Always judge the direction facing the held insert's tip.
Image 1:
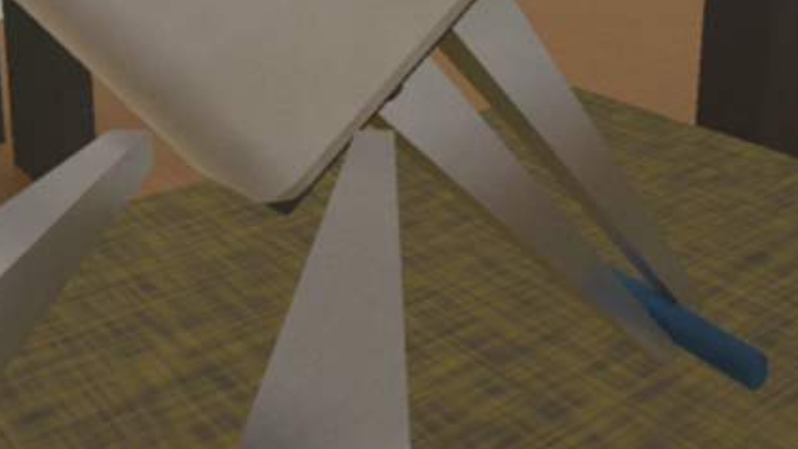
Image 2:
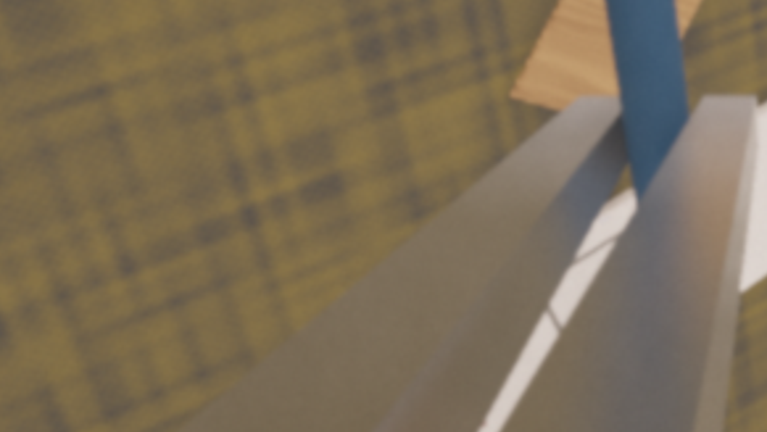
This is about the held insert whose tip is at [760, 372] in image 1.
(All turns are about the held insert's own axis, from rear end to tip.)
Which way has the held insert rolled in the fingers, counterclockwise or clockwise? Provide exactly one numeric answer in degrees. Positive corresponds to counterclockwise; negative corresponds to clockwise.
-18

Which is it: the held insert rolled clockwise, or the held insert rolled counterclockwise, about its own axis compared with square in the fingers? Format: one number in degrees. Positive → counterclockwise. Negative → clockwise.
-18
